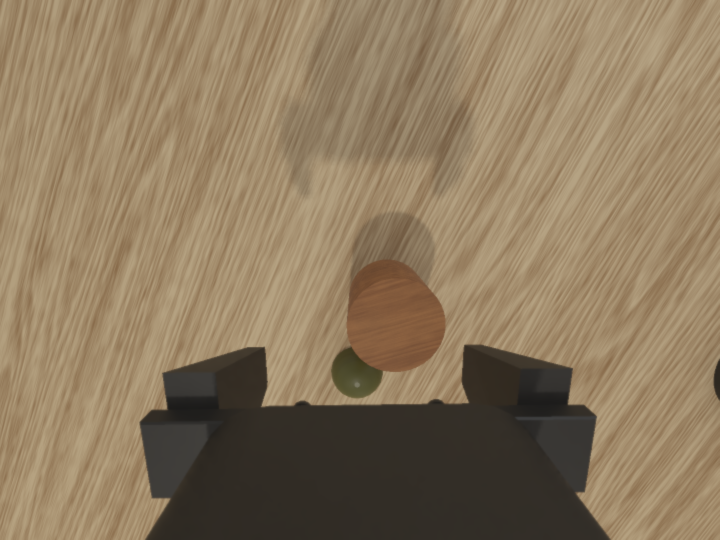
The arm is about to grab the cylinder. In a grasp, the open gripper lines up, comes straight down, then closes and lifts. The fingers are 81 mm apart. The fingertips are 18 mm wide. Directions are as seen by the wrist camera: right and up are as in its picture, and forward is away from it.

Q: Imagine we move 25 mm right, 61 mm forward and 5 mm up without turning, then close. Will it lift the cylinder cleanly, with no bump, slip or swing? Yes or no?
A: No

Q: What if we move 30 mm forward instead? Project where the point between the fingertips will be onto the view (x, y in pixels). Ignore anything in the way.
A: (363, 347)

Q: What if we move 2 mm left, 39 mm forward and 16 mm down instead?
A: (360, 374)

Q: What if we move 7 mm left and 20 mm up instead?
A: (348, 315)

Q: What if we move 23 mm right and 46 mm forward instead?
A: (405, 340)

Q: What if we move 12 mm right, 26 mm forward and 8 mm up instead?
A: (388, 334)

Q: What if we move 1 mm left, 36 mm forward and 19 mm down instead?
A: (362, 381)

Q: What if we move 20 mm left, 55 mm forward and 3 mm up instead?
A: (329, 332)

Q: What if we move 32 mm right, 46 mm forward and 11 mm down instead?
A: (420, 361)
